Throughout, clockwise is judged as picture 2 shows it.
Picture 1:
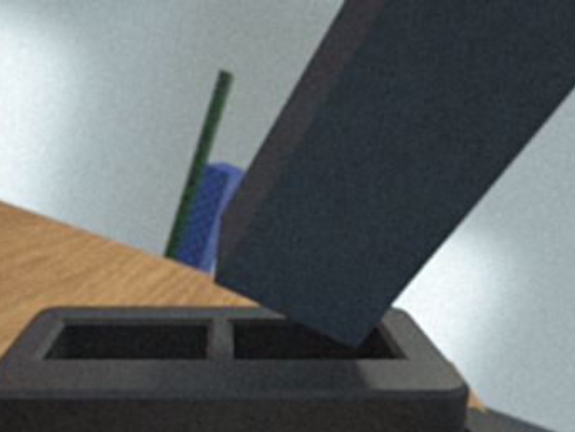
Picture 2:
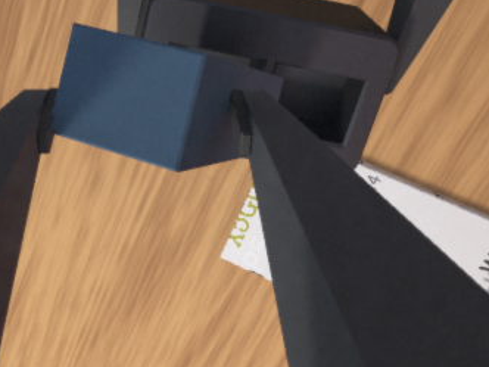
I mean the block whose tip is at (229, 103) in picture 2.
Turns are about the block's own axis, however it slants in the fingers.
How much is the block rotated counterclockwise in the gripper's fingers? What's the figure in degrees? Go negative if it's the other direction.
-14.2
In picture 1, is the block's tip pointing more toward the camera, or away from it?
Away
